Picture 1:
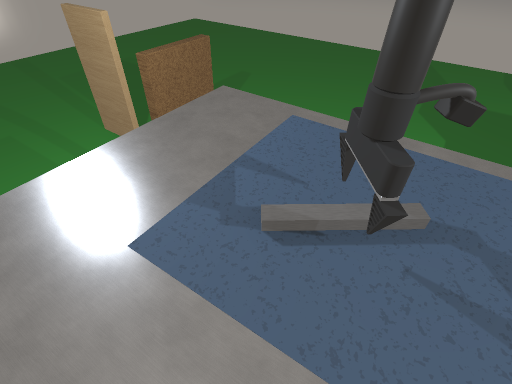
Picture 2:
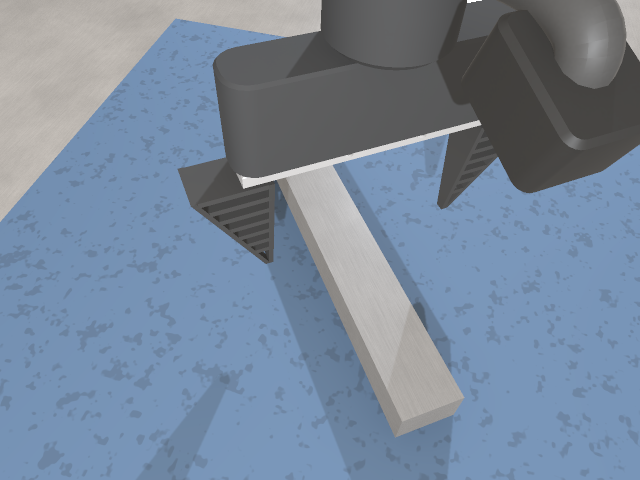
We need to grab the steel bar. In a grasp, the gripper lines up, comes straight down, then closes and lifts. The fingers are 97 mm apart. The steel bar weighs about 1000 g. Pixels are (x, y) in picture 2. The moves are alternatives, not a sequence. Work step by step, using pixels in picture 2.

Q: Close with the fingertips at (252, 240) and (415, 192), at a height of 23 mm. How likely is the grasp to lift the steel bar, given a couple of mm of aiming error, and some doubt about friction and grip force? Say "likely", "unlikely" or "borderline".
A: Way in: clear.
Between the pads: nothing. They close 3 mm short of it.
Answer: unlikely

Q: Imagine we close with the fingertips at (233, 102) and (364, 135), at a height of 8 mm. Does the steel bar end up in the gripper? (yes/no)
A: Way in: clear.
The fingers overlap it by 13 mm from their tips.
They meet a corner or a slope.
That's too steep for friction to hold.
Answer: no

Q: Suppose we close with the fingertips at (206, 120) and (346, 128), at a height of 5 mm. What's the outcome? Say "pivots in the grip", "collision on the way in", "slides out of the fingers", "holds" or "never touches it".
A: Way in: clear.
The fingers overlap it by 15 mm from their tips.
They meet a corner or a slope.
That's too steep for friction to hold.
Answer: slides out of the fingers

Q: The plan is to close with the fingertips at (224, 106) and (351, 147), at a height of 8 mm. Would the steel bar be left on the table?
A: Way in: clear.
The fingers overlap it by 12 mm from their tips.
They meet a corner or a slope.
That's too steep for friction to hold.
Answer: Yes.

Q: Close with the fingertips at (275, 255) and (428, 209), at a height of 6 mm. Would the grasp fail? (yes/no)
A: Way in: clear.
The fingers overlap it by 14 mm from their tips.
Width at the pads: 29 mm
Once gripped, the pads press on it head-on.
Weight: about 1000 g
Center of mass: (335, 234), 0 mm horizontally from the middle of where it's gripped
The pads can hold that.
Answer: no

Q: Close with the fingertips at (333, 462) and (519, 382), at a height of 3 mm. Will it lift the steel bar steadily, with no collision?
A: Way in: clear.
The fingers overlap it by 17 mm from their tips.
Width at the pads: 29 mm
Once gripped, the pads press on it head-on.
Weight: about 1000 g
Center of mass: (335, 234), 110 mm horizontally from the middle of where it's gripped
That's more twist than the pads can resist.
Answer: No.

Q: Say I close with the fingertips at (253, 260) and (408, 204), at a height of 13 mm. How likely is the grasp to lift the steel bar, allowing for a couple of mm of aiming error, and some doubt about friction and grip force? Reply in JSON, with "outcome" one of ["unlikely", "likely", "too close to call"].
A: Way in: clear.
The fingers overlap it by 7 mm from their tips.
Width at the pads: 30 mm
Once gripped, the pads press on it about 5° from head-on.
Weight: about 1000 g
Center of mass: (335, 234), 0 mm horizontally from the middle of where it's gripped
The pads can hold that.
Answer: {"outcome": "likely"}

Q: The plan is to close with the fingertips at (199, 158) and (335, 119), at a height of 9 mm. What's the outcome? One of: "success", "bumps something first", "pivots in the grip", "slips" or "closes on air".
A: Way in: clear.
The fingers overlap it by 11 mm from their tips.
Width at the pads: 30 mm
Once gripped, the pads press on it head-on.
Weight: about 1000 g
Center of mass: (335, 234), 92 mm horizontally from the middle of where it's gripped
That's more twist than the pads can resist.
Answer: pivots in the grip
